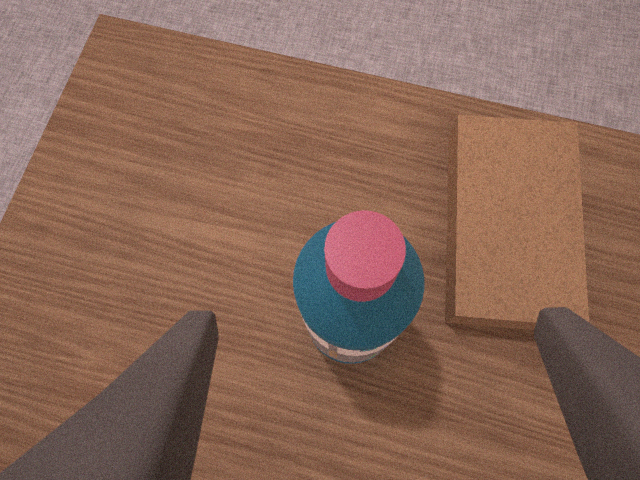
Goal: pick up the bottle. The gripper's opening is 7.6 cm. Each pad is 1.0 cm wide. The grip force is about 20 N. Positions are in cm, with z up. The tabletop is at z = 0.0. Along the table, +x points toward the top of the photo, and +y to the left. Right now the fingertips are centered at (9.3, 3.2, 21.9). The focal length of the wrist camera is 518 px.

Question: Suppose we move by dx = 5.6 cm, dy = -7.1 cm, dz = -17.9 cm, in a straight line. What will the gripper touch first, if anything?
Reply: The bottle
